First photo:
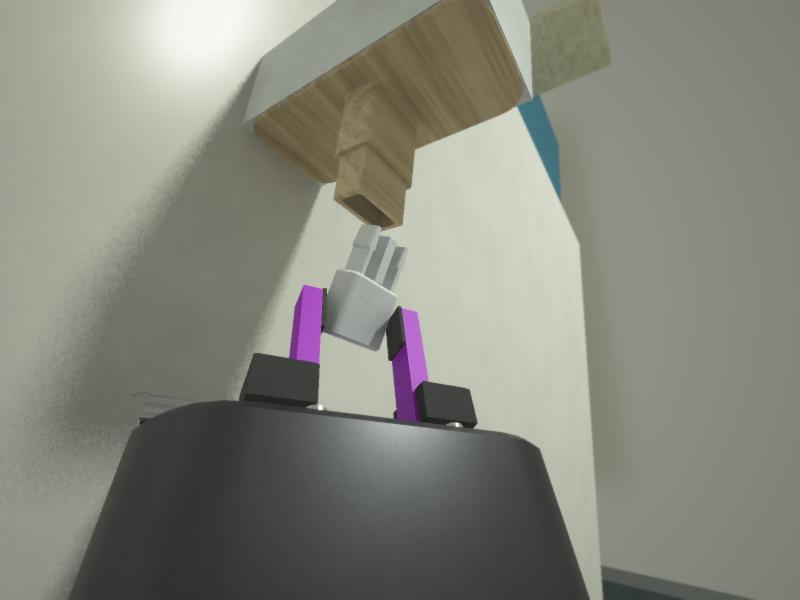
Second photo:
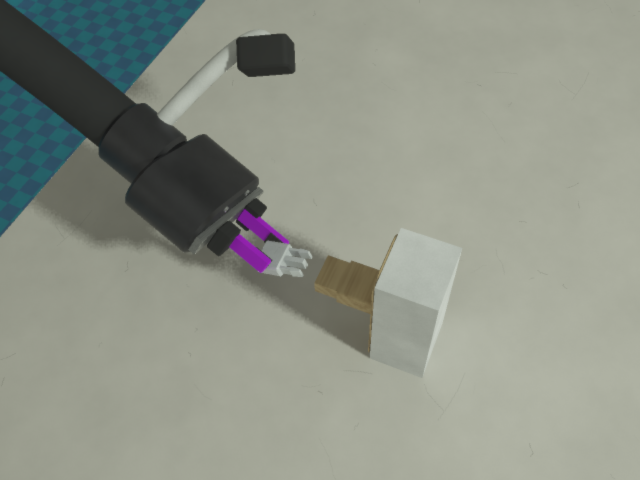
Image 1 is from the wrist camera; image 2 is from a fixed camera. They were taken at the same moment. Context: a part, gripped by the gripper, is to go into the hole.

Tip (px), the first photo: x=385, y=237
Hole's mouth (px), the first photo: x=369, y=212
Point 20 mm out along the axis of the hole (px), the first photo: x=362, y=261
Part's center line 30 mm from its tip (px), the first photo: x=356, y=318
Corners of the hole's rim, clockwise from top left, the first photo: x=340, y=200, x=359, y=192, x=396, y=223, x=377, y=229
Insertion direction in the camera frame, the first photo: [0.09, -0.93, 0.35]
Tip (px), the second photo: x=305, y=263
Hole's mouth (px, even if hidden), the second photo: x=321, y=273
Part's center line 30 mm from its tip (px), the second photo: x=271, y=257
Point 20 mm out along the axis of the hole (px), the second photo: x=296, y=264
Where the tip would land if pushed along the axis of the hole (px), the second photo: x=320, y=269
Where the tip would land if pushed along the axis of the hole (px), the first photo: x=389, y=208
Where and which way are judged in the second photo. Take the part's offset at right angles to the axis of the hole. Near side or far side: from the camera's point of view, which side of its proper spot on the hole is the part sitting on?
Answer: Near side
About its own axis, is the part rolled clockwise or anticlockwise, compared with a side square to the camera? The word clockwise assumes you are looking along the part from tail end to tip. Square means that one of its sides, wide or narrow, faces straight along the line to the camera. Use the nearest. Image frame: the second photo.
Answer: Anticlockwise
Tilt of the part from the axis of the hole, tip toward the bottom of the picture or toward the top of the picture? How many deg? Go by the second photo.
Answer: Up, 8°
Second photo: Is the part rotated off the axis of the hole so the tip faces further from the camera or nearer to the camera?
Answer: Nearer
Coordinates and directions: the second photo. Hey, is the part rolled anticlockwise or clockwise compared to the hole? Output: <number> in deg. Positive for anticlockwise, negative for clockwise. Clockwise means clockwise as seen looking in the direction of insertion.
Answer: -1
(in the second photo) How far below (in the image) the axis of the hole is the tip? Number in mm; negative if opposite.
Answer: -2.4
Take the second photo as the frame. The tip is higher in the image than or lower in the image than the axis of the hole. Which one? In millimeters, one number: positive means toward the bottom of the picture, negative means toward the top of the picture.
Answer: -2.4
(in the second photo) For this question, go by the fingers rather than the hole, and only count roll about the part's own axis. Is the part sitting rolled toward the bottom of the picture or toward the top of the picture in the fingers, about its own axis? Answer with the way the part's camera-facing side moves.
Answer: Down
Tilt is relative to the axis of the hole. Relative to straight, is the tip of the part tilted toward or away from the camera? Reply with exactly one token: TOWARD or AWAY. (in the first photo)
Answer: TOWARD
